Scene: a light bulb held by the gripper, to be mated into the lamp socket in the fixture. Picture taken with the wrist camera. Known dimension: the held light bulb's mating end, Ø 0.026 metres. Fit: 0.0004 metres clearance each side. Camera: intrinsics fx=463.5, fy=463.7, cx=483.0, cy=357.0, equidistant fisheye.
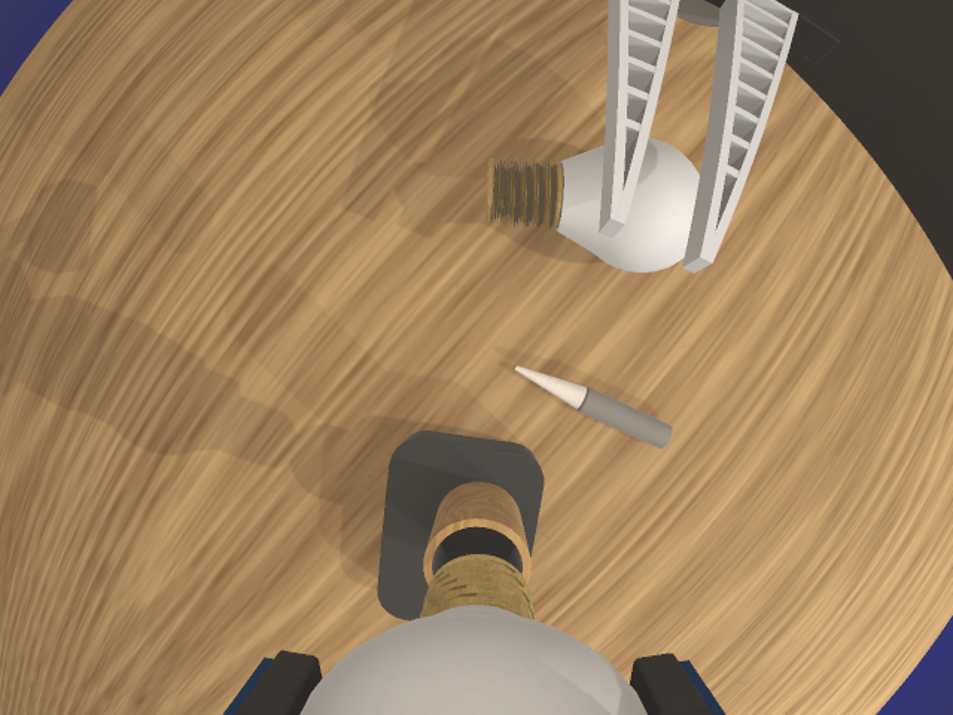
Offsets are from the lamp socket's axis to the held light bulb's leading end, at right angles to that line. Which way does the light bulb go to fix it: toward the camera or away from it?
Away from the camera, 2.5 mm.
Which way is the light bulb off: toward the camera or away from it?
Toward the camera, 2.5 mm.
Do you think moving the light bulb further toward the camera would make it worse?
Yes
